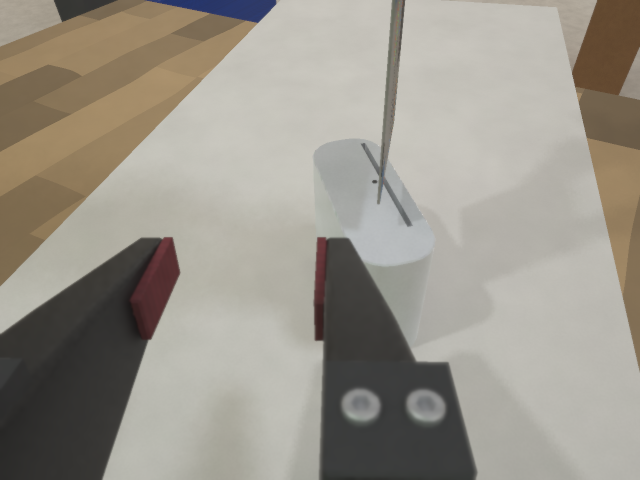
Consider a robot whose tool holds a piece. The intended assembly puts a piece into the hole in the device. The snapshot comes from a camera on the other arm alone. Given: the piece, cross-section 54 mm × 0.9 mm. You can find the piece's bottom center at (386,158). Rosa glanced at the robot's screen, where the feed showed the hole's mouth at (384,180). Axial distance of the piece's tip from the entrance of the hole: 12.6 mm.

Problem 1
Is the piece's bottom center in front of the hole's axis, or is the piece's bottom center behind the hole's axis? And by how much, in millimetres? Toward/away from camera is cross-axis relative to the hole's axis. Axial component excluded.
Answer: in front, 3.3 mm
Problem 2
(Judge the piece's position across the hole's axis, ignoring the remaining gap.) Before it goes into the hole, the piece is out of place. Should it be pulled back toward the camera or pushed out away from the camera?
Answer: Pushed out
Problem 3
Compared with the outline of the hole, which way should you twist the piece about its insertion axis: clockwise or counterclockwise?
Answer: Twist it counterclockwise.
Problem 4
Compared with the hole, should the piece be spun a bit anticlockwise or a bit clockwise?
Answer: anticlockwise
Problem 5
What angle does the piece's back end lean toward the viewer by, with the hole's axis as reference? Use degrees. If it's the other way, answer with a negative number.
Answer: 0
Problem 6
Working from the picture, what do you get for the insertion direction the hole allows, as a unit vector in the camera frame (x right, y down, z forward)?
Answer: [0.03, 0.72, 0.69]
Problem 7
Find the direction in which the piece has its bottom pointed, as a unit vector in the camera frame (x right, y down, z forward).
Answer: [0.03, 0.72, 0.69]
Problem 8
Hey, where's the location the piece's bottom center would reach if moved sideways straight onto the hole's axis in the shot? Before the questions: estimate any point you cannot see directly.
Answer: (386,153)
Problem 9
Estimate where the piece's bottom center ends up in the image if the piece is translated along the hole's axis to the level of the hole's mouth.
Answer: (384,185)
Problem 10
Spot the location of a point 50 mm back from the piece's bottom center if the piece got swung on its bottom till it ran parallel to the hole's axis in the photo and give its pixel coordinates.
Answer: (398,16)
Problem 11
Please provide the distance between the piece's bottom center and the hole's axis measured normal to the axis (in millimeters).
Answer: 3.3 mm
